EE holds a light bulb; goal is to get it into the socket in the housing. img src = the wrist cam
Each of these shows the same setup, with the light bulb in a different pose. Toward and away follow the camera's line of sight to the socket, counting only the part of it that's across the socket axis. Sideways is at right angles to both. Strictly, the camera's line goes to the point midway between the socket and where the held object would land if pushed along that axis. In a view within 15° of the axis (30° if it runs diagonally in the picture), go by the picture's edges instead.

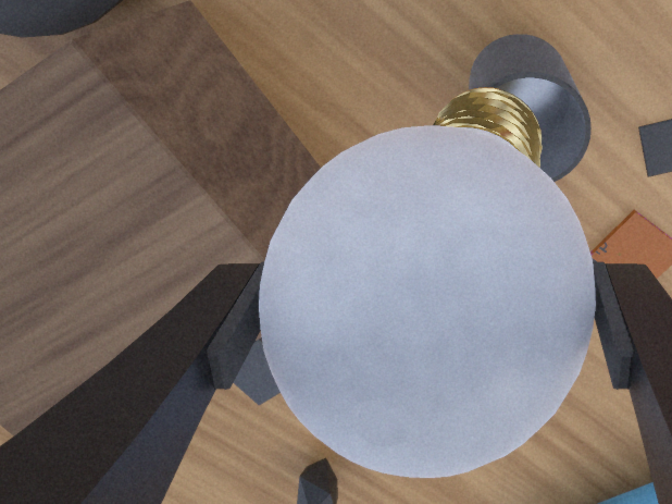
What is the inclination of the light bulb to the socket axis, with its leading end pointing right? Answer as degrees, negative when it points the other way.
9

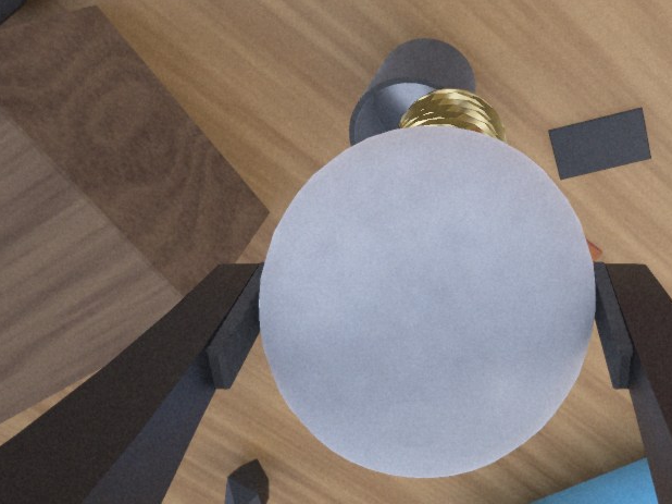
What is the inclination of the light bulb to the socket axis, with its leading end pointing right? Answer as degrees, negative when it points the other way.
0
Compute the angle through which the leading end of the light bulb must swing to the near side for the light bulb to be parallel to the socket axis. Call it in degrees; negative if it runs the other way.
0
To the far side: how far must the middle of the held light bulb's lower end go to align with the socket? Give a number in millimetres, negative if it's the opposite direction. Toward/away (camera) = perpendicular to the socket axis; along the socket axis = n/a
3

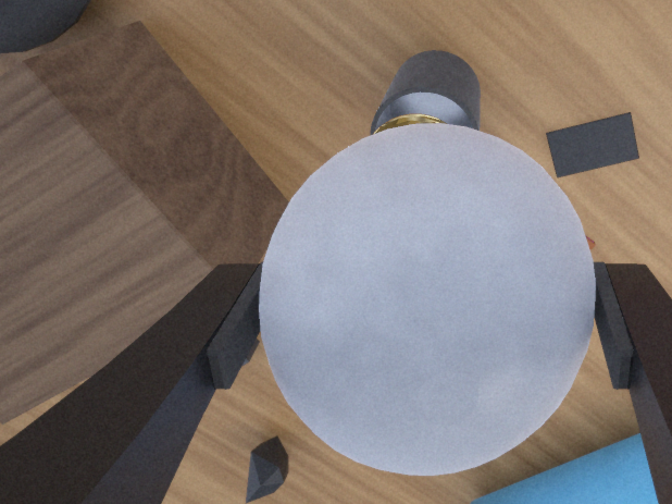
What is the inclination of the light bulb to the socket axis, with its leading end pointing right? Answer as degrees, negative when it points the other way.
-7
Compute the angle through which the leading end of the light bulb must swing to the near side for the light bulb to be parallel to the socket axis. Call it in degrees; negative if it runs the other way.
9
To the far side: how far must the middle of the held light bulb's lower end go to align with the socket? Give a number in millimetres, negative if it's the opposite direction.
2

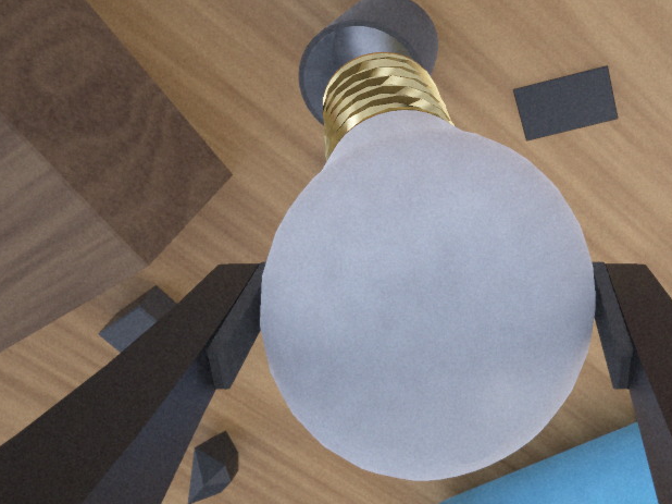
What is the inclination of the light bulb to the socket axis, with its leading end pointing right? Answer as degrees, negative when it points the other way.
-20
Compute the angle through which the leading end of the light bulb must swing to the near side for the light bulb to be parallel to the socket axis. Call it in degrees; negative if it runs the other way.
-1

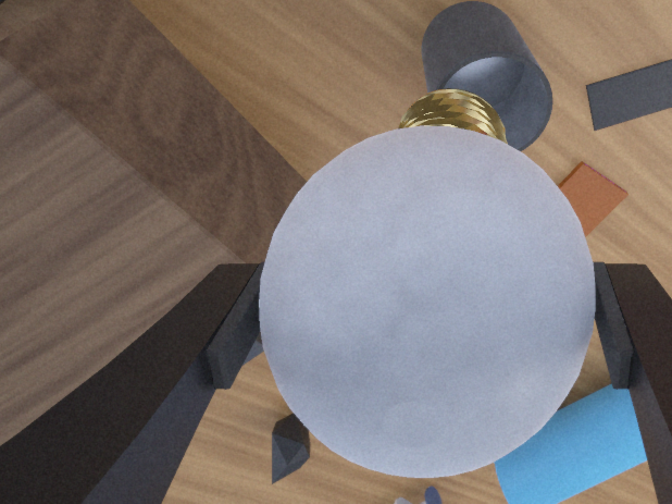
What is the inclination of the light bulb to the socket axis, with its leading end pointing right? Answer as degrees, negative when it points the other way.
7
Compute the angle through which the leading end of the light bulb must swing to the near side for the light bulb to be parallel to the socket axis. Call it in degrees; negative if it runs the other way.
10
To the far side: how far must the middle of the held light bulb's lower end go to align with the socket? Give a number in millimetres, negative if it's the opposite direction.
-2

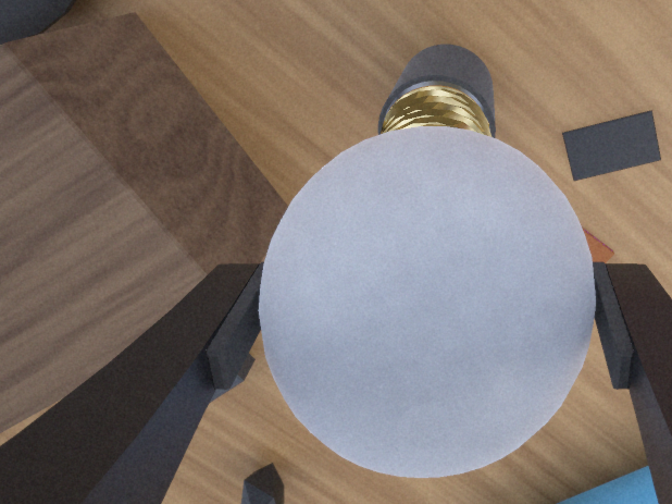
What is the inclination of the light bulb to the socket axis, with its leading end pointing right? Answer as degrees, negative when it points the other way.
-5
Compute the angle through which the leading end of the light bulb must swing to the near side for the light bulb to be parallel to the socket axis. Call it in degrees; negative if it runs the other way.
-2
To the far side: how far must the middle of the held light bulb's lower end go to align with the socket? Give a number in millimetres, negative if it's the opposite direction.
3
